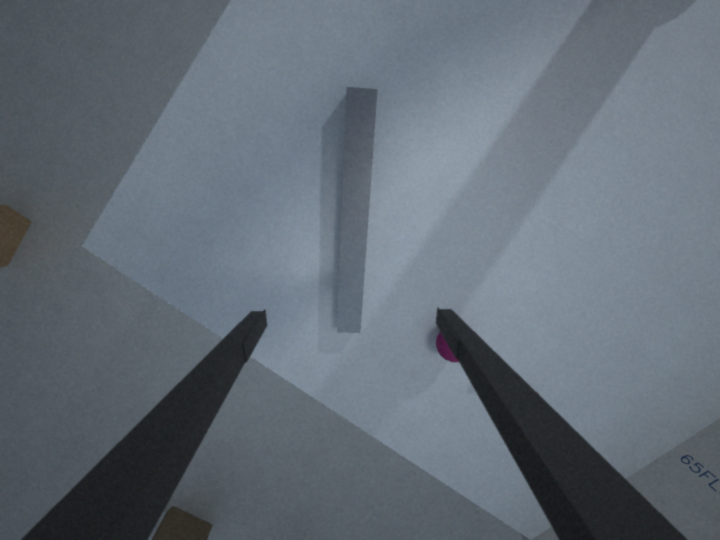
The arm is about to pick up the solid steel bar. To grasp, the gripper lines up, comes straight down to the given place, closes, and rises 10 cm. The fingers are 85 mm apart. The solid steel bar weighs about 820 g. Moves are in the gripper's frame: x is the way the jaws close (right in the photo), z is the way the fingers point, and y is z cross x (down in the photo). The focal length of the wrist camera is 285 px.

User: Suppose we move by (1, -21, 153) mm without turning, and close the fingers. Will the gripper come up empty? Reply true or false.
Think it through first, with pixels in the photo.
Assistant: Open fingertips: (309, 224) and (395, 224)
Their height above the table: 9 mm
Way in: clear.
The fingers overlap it by 9 mm from their tips.
Width at the pads: 25 mm
Once gripped, the pads press on it head-on.
Weight: about 820 g
Center of mass: (354, 225), 0 mm horizontally from the middle of where it's gripped
The pads can hold that.
Answer: false
